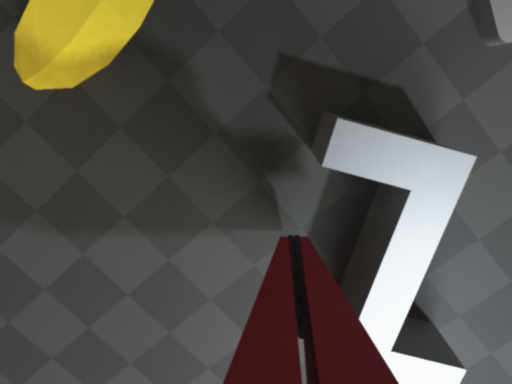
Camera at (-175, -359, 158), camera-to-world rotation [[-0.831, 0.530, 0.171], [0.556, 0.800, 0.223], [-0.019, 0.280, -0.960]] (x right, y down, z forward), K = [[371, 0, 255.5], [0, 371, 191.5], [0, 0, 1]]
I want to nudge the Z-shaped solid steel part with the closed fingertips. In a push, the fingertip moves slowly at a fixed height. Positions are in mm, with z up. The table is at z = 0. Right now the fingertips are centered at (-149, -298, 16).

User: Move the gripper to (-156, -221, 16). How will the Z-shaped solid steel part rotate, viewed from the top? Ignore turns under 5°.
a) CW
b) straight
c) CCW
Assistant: c
